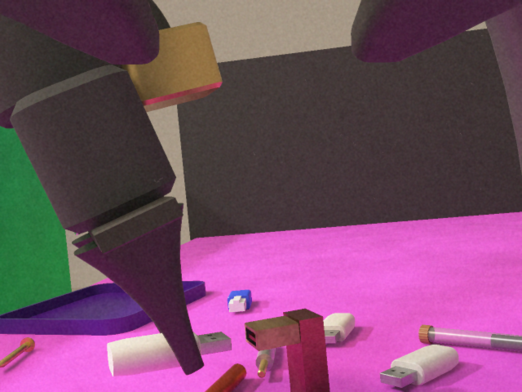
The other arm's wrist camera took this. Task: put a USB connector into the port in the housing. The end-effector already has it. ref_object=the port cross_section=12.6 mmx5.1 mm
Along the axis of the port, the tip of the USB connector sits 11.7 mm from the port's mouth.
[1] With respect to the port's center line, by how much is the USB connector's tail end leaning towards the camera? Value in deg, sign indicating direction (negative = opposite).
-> 2
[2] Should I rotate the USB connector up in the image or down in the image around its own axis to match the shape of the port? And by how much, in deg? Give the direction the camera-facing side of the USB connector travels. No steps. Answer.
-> 0°
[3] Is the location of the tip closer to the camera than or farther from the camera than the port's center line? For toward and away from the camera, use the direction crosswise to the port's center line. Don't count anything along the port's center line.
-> closer
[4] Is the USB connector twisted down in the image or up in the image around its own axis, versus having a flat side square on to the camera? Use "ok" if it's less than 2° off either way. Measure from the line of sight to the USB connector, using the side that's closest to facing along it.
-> down
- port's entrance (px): (250, 336)
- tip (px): (226, 340)
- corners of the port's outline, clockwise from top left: (245, 326), (255, 333), (256, 346), (246, 339)
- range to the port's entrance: 24.4 cm
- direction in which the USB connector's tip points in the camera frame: [0.94, -0.07, 0.35]
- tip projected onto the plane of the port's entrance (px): (256, 335)
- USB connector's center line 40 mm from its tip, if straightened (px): (117, 360)
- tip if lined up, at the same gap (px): (221, 341)
